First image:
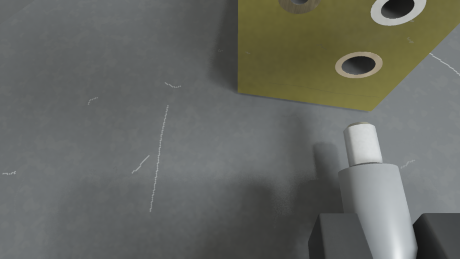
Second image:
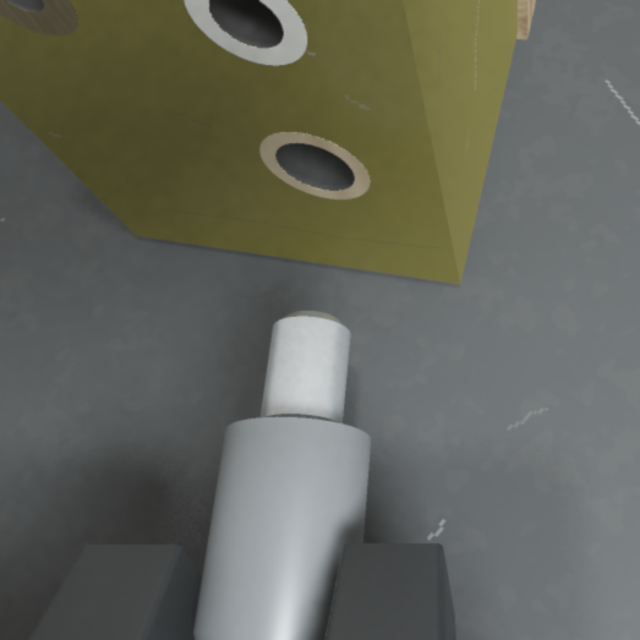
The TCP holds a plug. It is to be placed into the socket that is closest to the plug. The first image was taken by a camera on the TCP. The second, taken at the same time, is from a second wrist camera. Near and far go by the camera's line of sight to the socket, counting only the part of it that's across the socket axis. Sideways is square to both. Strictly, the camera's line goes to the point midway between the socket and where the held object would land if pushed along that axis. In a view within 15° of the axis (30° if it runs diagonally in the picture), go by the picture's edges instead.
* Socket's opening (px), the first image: x=358, y=65
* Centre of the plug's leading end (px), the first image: x=358, y=126
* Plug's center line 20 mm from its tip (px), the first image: x=371, y=192
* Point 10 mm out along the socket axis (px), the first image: x=358, y=94
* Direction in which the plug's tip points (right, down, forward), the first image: [0.00, -0.92, 0.39]
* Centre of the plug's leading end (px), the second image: x=313, y=321
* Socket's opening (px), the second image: x=315, y=167
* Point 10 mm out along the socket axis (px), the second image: x=291, y=240
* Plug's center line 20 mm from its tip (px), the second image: x=293, y=490
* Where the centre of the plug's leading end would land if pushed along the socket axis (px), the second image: x=350, y=202
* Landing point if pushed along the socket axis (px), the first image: x=358, y=79

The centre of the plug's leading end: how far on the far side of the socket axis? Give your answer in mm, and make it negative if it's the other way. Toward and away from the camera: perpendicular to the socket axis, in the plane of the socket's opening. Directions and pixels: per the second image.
5.2

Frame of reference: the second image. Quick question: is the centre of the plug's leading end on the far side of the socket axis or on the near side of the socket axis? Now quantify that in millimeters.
5.2 mm to the far side

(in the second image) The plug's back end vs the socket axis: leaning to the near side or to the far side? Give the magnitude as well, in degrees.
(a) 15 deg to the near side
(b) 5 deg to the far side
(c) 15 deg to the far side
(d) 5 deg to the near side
d

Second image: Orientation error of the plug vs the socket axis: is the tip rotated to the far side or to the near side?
Far side

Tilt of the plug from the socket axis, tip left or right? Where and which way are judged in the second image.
Left

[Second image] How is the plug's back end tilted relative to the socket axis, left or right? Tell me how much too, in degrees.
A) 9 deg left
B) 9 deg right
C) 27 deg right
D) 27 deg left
B

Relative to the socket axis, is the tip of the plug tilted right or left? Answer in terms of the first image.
Left

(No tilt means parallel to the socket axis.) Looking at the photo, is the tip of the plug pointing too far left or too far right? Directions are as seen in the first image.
It's pointing too far left.
